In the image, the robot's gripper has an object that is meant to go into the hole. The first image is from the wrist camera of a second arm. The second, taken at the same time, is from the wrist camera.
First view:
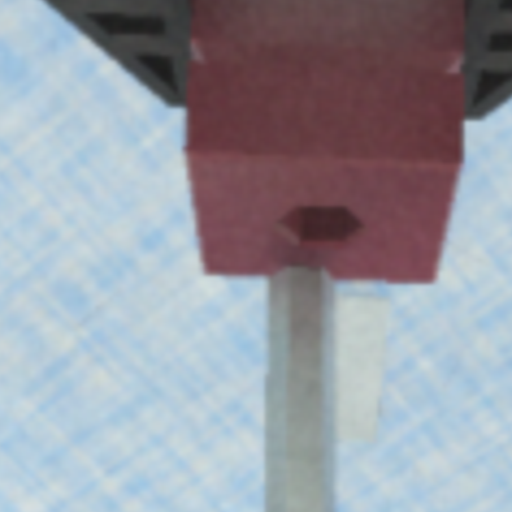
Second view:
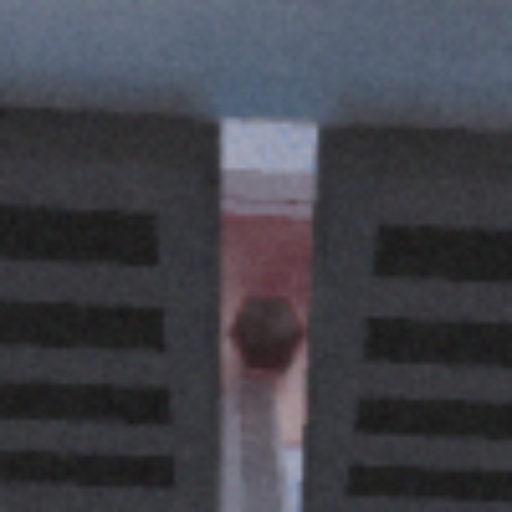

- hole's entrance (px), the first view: (321, 227)
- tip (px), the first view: (302, 277)
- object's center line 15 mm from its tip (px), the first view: (300, 455)
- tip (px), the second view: (249, 406)
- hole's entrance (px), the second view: (266, 336)
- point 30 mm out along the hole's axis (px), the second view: (264, 424)
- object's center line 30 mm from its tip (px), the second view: (254, 507)
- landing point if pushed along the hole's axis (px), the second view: (249, 402)
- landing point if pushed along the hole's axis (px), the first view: (302, 260)
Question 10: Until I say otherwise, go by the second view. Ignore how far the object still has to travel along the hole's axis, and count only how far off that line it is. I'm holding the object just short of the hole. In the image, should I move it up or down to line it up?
up
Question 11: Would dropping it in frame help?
No
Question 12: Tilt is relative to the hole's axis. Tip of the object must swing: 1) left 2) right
2
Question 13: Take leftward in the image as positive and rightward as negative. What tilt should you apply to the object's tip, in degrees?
-2°
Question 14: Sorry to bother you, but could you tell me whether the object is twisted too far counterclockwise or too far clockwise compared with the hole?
Clockwise
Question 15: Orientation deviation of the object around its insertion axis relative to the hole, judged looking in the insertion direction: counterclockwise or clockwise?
clockwise
